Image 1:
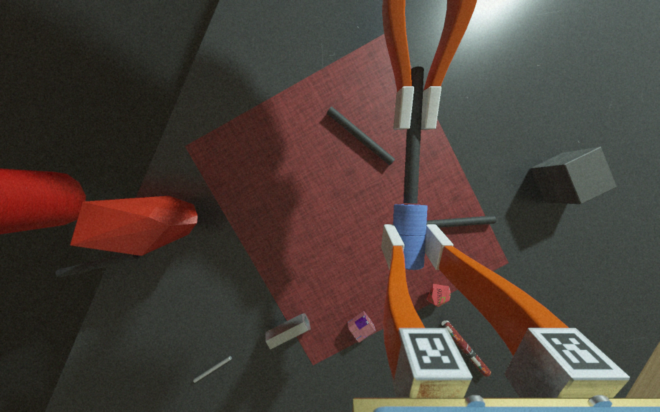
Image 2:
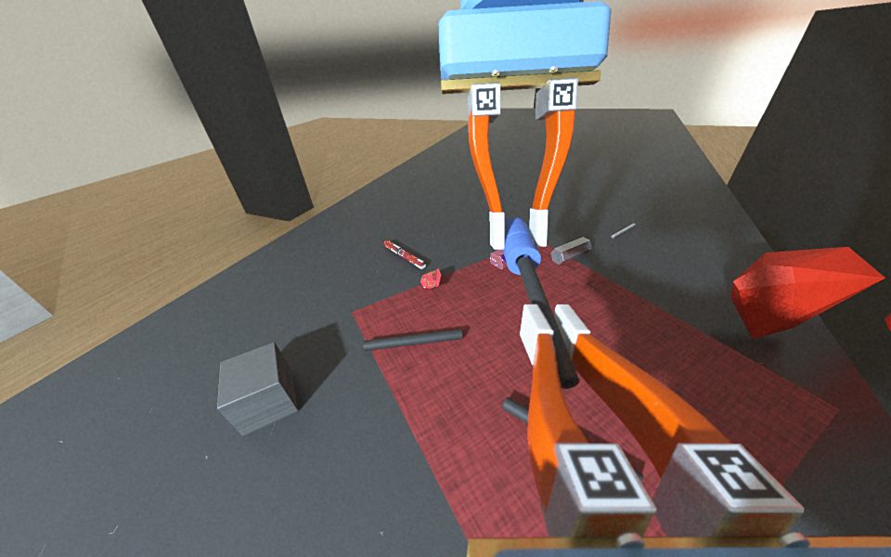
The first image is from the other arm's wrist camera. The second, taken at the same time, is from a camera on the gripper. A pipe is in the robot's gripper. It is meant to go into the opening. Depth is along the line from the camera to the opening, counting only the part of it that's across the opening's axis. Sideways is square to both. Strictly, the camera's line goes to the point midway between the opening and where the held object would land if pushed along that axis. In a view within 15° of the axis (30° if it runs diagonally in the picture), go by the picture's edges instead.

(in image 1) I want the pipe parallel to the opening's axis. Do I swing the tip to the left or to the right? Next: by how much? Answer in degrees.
0°

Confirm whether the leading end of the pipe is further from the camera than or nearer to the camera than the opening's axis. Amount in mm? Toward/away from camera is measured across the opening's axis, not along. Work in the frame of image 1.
0.0 mm
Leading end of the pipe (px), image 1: (410, 203)
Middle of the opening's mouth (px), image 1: (410, 205)
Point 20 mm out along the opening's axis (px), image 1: (411, 176)
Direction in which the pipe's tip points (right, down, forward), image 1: [-0.03, 1.00, 0.06]
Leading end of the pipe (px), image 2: (524, 262)
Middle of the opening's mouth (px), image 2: (523, 261)
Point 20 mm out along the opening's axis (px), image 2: (530, 279)
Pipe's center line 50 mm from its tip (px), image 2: (543, 315)
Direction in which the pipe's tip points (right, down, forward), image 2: [-0.01, -0.62, 0.79]
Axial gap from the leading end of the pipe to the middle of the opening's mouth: 1.4 mm
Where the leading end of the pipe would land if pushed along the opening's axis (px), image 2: (523, 261)
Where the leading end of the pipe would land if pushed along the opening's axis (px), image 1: (410, 205)
